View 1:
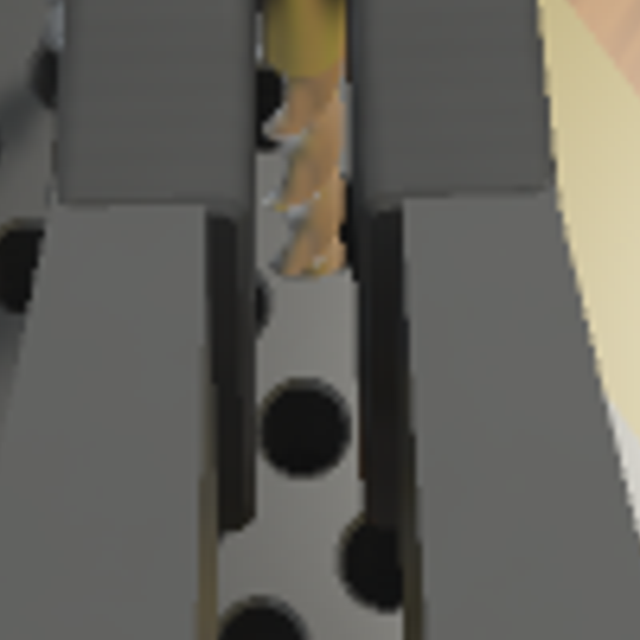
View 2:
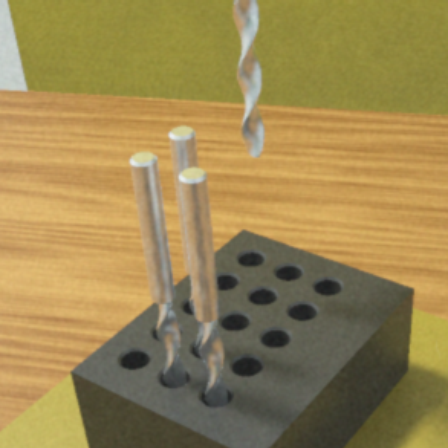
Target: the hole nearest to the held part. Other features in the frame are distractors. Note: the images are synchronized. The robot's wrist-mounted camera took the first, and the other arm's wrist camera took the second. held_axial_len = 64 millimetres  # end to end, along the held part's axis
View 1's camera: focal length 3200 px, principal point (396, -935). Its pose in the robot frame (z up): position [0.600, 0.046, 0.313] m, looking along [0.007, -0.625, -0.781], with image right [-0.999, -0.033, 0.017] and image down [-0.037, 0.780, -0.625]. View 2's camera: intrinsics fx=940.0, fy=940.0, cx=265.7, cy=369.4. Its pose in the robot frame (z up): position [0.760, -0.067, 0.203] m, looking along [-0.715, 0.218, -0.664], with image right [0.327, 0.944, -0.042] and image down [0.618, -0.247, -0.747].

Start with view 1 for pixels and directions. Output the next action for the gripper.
It's lined up and straight, so push it straight in.
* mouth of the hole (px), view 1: (303, 428)
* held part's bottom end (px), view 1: (305, 262)
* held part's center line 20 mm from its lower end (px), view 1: (303, 143)
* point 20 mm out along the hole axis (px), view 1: (301, 337)
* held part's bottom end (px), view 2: (253, 152)
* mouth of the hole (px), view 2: (262, 295)
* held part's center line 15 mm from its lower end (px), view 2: (249, 78)
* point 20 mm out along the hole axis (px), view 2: (258, 216)
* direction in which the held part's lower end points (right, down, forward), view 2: [0.04, 0.75, 0.66]
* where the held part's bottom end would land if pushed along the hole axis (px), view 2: (261, 294)
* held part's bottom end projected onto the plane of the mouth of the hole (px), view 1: (308, 426)
